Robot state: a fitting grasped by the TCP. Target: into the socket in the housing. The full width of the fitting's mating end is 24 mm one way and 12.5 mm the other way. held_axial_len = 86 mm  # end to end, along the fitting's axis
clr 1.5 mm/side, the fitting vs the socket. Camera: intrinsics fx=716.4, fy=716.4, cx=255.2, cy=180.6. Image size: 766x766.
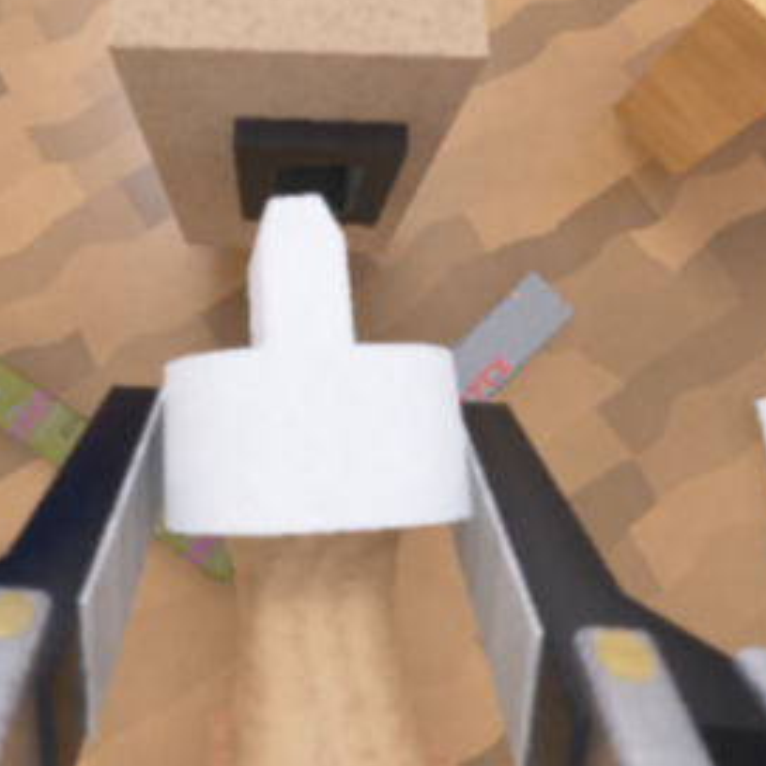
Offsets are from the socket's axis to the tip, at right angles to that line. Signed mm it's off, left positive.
4 mm
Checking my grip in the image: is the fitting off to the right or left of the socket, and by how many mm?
Left, 4 mm
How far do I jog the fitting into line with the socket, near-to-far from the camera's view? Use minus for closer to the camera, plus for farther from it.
+19 mm
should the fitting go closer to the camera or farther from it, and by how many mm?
farther from the camera, 19 mm
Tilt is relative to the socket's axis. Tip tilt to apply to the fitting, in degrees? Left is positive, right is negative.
-5°
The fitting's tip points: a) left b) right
a
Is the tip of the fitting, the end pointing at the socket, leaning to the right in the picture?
No
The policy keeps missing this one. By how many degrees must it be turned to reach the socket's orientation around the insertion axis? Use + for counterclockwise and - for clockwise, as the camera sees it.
8°
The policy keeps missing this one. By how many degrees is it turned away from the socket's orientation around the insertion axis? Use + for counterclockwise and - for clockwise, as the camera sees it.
-8°
